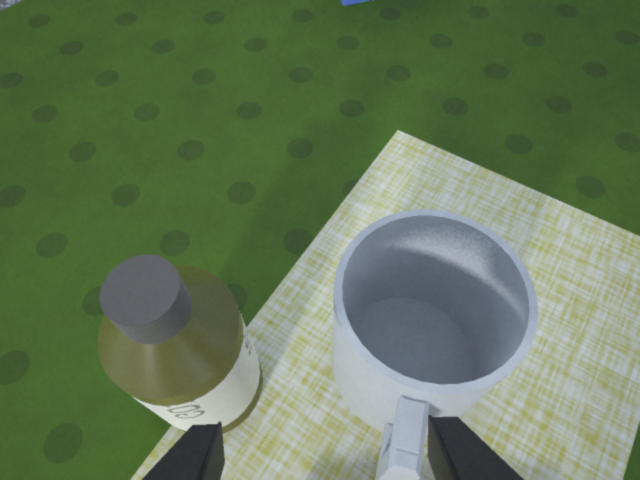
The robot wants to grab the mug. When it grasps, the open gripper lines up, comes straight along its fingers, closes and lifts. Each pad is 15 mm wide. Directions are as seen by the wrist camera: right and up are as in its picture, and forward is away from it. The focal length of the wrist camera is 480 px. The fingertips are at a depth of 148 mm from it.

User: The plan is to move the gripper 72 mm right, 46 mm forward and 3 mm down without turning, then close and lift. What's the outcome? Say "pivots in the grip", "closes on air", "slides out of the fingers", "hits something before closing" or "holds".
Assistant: hits something before closing

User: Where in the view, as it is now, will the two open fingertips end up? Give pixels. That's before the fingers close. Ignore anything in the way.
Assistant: (424, 401) and (579, 396)

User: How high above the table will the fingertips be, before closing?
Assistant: 75 mm

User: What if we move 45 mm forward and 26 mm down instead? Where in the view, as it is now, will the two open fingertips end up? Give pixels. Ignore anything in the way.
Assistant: (245, 458) and (402, 453)
